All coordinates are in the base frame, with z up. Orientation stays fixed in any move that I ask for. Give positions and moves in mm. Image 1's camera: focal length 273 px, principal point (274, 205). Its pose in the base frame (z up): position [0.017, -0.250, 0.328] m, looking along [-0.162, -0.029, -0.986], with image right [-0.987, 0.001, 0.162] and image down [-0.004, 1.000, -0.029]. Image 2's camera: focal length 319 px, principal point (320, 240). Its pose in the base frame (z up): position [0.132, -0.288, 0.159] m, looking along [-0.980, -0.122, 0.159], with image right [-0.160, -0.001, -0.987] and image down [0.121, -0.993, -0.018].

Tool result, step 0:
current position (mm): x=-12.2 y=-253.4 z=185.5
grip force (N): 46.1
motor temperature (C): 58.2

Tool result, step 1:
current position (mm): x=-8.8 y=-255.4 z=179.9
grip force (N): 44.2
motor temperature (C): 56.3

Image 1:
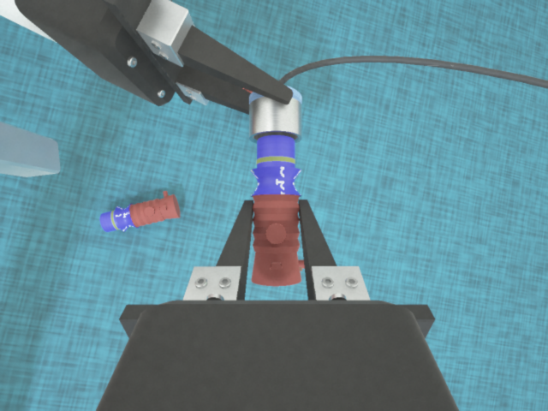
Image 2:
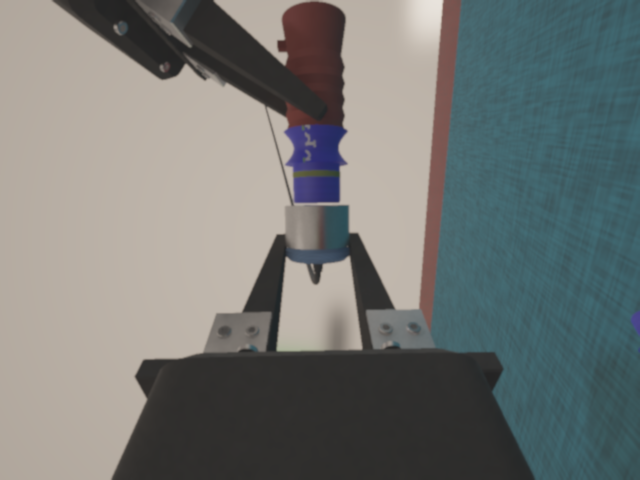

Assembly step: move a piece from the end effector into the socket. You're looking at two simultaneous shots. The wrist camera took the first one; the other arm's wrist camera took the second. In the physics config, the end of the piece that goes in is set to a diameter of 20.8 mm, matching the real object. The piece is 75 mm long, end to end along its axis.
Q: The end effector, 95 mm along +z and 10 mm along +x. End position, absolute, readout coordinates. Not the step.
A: x=1.2 y=-255.4 z=274.9
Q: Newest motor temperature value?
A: 56.3 C
